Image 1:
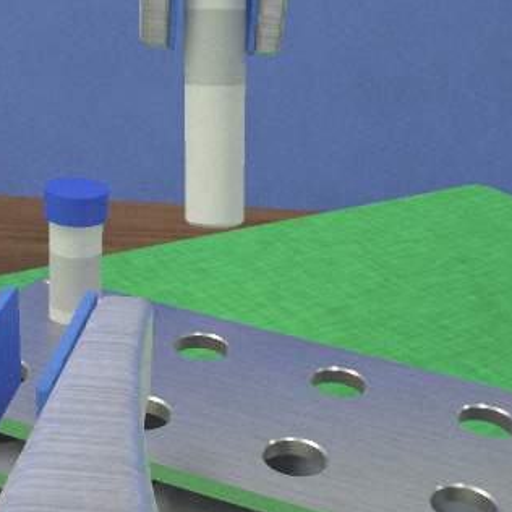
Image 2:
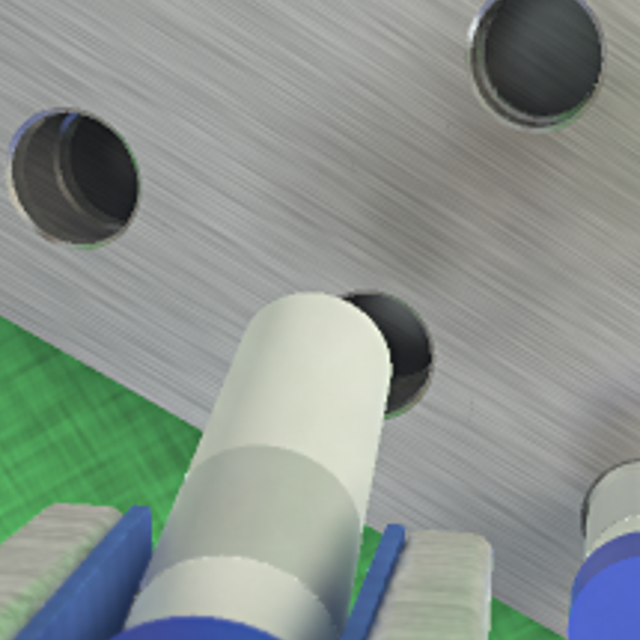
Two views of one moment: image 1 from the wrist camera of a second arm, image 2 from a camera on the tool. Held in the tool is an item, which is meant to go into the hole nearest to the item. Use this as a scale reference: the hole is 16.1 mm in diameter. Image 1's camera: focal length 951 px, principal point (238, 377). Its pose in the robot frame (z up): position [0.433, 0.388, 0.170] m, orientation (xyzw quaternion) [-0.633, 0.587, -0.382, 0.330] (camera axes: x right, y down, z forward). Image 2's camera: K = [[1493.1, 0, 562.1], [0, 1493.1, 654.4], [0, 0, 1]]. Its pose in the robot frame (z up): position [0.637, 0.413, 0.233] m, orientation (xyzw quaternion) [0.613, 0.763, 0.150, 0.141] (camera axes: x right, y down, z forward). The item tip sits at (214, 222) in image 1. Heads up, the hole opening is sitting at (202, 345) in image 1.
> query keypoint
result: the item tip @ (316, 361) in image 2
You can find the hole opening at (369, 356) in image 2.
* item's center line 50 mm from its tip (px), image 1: (214, 25)
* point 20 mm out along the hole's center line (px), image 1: (207, 285)
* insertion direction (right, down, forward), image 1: [-0.10, 0.87, 0.49]
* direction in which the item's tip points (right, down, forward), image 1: [-0.01, 0.94, 0.34]
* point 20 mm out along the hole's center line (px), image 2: (344, 393)
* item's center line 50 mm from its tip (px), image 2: (241, 620)
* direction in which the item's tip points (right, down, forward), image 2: [-0.02, -0.56, 0.83]
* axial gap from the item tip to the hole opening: 42 mm
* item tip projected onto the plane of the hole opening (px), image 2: (375, 289)
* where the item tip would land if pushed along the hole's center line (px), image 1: (202, 360)
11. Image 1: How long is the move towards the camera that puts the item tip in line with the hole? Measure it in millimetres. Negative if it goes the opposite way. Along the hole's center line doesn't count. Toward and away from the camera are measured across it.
-9
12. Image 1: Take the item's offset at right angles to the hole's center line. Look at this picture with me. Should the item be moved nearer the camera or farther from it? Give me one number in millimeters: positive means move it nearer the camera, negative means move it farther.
-9 mm
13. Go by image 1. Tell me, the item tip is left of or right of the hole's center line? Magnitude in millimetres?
right, 1 mm
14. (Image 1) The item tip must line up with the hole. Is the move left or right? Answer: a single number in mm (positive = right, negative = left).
-1
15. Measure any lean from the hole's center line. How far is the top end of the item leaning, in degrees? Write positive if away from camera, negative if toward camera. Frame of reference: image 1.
+9°
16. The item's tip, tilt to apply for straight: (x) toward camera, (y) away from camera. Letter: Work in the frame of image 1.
y
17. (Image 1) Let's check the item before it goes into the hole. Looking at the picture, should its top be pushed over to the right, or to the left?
Right
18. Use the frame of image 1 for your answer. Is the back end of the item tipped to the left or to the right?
left
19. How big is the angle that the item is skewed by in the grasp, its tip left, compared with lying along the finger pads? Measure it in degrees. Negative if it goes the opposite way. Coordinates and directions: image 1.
-4
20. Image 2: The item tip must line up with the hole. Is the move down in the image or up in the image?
down
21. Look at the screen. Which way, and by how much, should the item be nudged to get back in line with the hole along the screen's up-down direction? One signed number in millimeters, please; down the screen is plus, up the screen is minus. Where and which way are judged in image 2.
+9 mm
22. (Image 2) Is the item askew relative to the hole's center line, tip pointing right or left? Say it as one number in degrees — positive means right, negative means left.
-3
